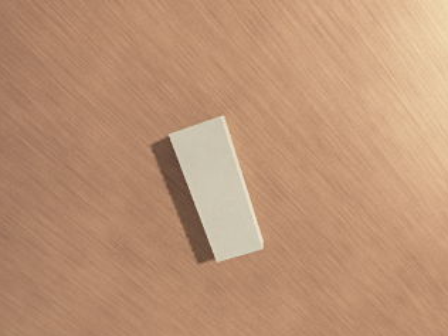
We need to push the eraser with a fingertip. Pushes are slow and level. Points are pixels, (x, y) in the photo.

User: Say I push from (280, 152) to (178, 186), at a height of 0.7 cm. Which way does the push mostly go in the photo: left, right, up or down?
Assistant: left

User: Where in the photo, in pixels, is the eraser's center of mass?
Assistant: (220, 192)

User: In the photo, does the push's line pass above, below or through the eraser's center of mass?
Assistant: Above it

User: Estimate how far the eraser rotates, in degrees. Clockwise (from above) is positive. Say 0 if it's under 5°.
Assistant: -52
